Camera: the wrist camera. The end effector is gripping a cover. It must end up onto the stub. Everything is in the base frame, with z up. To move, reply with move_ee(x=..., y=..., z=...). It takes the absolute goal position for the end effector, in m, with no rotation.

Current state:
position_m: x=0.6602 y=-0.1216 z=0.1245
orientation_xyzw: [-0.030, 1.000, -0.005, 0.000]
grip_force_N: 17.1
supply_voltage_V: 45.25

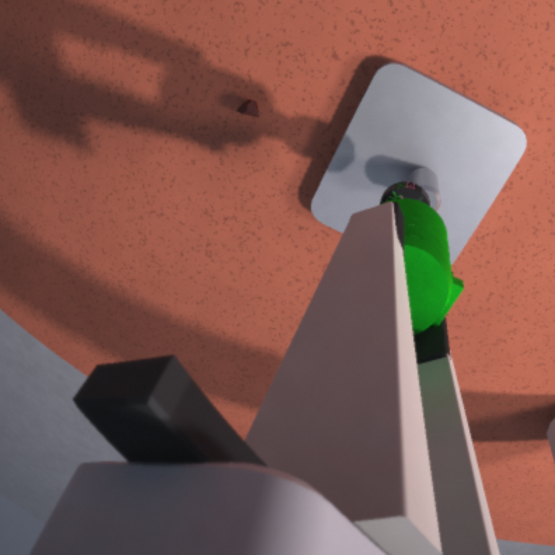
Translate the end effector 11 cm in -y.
move_ee(x=0.6602, y=-0.2316, z=0.1245)
